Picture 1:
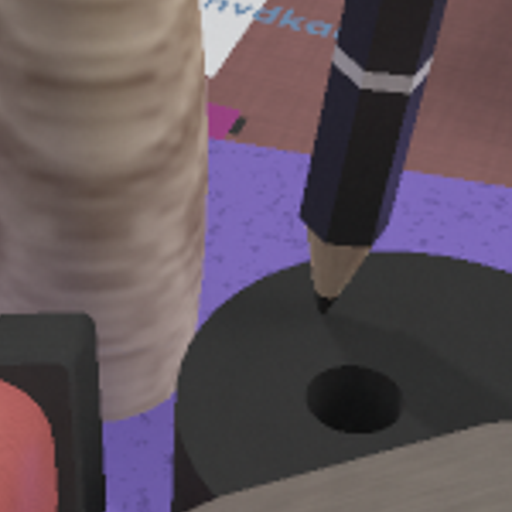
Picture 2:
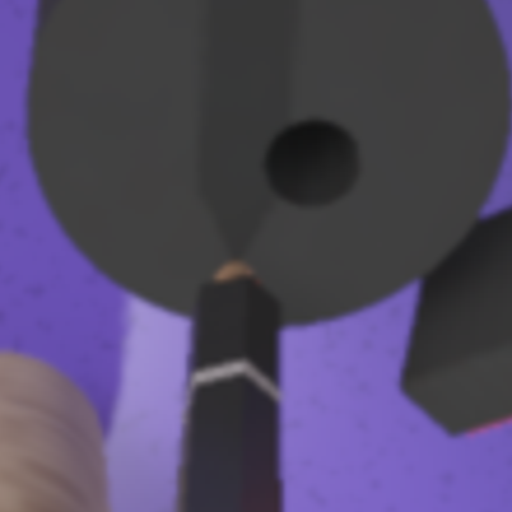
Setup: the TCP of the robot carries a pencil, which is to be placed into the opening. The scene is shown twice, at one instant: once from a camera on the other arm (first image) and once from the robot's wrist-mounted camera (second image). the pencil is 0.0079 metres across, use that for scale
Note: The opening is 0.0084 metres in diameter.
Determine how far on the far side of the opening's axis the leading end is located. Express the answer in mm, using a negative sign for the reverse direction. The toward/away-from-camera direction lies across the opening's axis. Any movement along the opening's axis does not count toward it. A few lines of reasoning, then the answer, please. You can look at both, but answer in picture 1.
Picture 1: leading end at (322,311), opening at (354,399)
Picture 2: leading end at (236,262), opening at (312,163)
Let g be the gap along the axis, d the offset away from picture 1's camera, and s the offset to the right in picture 1
s ≈ -3.7 mm
In picture 1 it looks 7.4 mm out along the axis: 0.73 g + 0.68 d + 0.01 s = 7.4
In picture 2 it looks -8.0 mm across the axis (right is positive): -0.9 d - 0.43 s = -8.0
Solving: g = 0.3 mm, d = 10.7 mm
=> +10.7

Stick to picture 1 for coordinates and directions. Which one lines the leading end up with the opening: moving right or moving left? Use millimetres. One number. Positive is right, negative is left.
+3.7

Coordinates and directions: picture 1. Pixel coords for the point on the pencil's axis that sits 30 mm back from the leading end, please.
(391,19)

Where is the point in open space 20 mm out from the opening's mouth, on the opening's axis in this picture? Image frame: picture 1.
(380,209)

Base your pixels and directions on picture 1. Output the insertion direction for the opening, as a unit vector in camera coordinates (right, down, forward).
[-0.08, 0.73, 0.67]

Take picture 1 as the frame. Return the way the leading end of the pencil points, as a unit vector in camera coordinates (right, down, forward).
[-0.18, 0.72, 0.67]

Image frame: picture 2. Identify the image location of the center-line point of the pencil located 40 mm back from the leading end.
(228,505)

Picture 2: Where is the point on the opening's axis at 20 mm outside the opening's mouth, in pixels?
(333,279)

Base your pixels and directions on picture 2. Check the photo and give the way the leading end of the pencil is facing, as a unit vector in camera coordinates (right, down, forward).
[0.07, -0.36, 0.93]

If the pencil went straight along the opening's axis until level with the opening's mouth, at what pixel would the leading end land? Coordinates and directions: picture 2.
(236,261)

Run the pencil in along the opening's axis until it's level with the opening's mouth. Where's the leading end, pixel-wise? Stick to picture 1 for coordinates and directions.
(322,312)

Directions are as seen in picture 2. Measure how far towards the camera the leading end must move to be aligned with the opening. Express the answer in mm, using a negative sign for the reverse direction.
+8.4

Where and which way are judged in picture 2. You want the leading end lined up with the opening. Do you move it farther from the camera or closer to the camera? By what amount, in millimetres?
Closer, 8.4 mm
